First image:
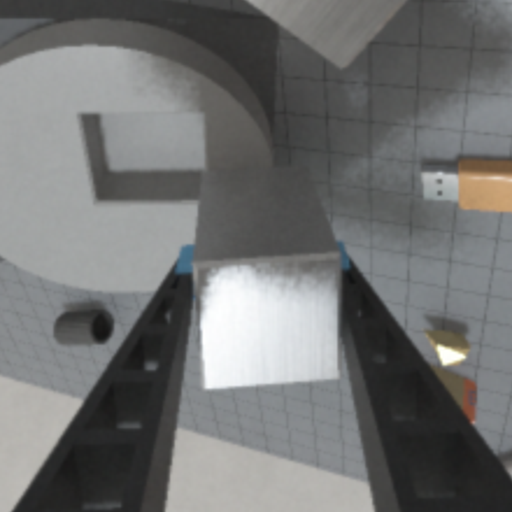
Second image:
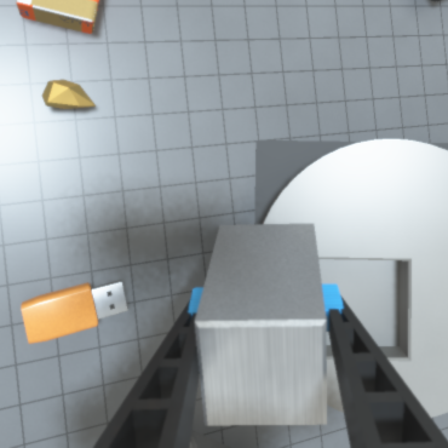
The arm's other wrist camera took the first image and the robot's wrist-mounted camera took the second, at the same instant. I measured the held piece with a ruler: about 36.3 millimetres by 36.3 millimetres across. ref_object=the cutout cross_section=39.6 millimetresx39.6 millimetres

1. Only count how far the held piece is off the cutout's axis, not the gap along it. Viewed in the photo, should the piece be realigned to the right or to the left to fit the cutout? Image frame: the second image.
Right
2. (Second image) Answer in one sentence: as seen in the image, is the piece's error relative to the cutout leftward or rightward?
Its error is leftward.
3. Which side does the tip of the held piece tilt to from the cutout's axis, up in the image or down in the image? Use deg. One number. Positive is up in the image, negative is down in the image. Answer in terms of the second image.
21
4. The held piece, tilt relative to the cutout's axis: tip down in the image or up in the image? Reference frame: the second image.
up
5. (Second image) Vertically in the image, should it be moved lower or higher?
Lower
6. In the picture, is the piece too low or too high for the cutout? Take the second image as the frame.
It's too high in the picture.
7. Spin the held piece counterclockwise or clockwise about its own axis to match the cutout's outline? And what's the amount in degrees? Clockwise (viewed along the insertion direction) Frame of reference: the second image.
3 deg clockwise
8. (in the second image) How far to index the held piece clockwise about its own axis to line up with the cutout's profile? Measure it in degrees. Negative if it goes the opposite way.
3
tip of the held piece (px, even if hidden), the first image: [257, 215]
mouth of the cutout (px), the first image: [147, 161]
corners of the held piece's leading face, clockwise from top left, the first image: [205, 173], [303, 167], [305, 255], [211, 262]
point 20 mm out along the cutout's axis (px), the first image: [139, 202]
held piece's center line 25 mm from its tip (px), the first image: [261, 249]
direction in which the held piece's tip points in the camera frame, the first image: [-0.06, -0.24, 0.97]
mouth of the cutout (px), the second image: [360, 308]
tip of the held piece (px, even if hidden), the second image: [268, 264]
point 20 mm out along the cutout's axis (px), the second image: [369, 321]
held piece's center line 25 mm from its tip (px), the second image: [266, 300]
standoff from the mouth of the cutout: 8.1 mm
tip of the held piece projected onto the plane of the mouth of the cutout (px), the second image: [268, 261]
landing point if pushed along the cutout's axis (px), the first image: [256, 199]
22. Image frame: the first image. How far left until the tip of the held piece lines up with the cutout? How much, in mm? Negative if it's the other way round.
39.1
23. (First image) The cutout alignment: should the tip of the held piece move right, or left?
left
